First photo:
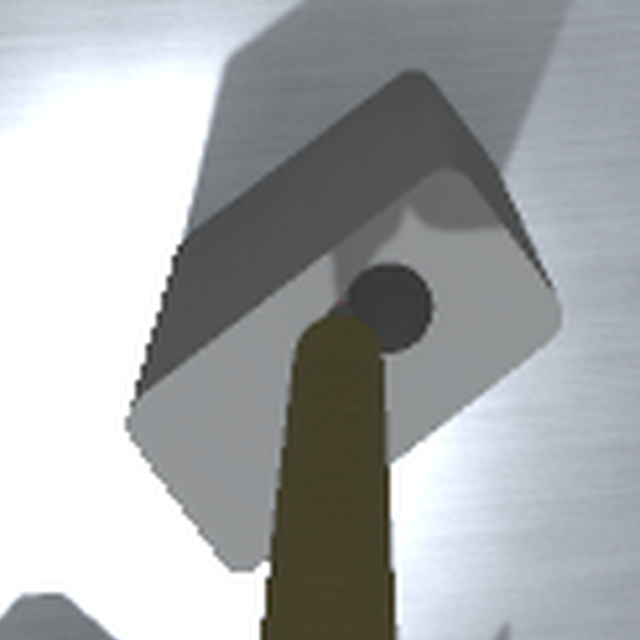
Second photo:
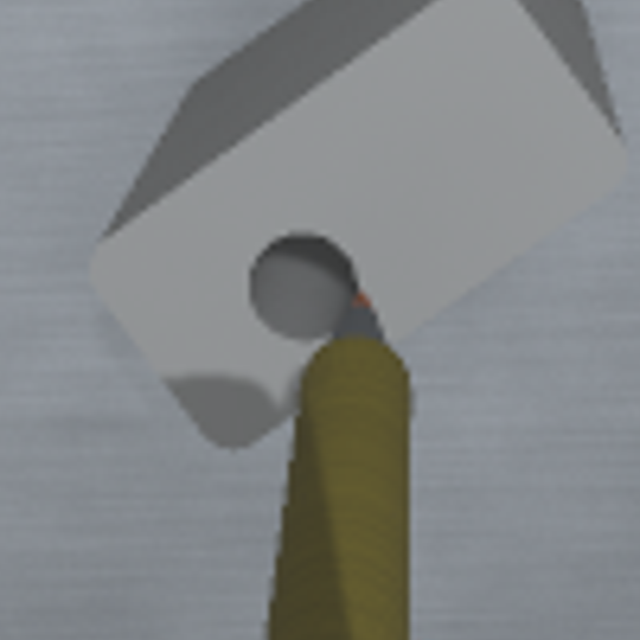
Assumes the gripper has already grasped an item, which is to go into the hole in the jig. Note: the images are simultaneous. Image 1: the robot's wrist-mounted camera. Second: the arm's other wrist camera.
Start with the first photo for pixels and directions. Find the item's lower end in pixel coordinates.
(340, 302)
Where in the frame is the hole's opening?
(388, 307)
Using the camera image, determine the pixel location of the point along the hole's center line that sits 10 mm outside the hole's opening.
(392, 335)
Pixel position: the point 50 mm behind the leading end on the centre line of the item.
(335, 453)
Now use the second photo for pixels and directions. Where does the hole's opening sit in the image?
(303, 287)
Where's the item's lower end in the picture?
(362, 296)
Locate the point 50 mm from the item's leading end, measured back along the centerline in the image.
(344, 538)
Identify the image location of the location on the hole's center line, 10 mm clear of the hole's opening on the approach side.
(294, 321)
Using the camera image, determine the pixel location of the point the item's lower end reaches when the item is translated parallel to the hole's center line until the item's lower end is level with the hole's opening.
(362, 296)
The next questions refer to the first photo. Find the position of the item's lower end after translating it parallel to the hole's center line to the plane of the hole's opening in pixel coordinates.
(340, 302)
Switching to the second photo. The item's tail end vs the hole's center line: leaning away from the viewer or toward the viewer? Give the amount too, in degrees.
away, 1.9 deg
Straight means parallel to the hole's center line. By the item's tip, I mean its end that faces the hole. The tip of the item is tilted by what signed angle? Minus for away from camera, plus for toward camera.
+1.9°
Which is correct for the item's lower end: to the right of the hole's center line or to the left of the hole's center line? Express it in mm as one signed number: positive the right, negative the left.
7
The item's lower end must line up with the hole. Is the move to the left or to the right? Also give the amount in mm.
left, 7 mm
